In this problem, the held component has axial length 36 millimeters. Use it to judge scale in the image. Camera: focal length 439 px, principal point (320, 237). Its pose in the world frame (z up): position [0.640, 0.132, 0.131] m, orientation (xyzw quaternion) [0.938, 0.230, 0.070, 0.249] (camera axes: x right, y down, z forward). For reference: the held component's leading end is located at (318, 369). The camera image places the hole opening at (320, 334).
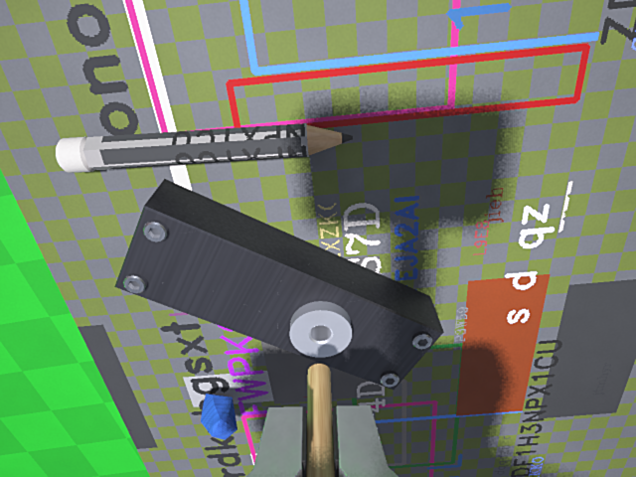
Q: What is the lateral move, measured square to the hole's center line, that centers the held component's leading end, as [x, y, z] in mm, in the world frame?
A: [0.5, 0.7, 0.0]
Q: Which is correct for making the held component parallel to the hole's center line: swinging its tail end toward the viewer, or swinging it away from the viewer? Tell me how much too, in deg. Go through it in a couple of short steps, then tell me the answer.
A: If it were straight, the held component would be seen about 47° from end-on
It's seen about 47° from end-on
Its tail end leans 47 - 47 = 0°
Answer: 0°
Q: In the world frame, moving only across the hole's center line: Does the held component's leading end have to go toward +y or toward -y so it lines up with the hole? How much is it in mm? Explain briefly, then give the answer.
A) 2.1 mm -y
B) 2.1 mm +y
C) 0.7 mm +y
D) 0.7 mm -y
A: Move to the right ≈ 0.8 mm, along [0.88, 0.48, 0.00]
Move away from the viewer ≈ -0.4 mm, along [0.48, -0.88, 0.00]
y: 0.8 × 0.48 + -0.4 × -0.88 = 0.7 mm
Answer: C
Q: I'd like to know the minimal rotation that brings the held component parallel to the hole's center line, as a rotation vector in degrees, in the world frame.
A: [0, 0, 0]
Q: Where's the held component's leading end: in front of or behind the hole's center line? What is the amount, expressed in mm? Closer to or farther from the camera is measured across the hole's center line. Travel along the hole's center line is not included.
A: 0.4 mm behind
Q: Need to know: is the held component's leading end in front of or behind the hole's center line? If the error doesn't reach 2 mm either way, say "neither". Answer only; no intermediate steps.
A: neither
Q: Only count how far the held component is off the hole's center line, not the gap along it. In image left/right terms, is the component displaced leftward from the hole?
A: Yes
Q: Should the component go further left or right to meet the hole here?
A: right
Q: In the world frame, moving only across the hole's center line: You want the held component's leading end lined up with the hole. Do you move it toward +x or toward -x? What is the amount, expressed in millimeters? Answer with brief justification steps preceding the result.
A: Move to the right ≈ 0.8 mm, along [0.88, 0.48, 0.00]
Move away from the viewer ≈ -0.4 mm, along [0.48, -0.88, 0.00]
x: 0.8 × 0.88 + -0.4 × 0.48 = 0.5 mm
Answer: 0.5 mm +x
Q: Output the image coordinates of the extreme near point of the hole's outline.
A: (320, 326)
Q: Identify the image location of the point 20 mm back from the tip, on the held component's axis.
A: (319, 429)
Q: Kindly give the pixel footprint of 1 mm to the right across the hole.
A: 3.1
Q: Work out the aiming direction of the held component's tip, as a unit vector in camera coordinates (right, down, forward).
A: [-0.02, -0.50, 0.87]
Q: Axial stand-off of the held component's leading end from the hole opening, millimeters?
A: 14.5 mm
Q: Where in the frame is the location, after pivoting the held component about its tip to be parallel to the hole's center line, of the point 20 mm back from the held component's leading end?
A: (320, 429)
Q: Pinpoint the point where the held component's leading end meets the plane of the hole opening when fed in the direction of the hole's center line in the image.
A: (318, 335)
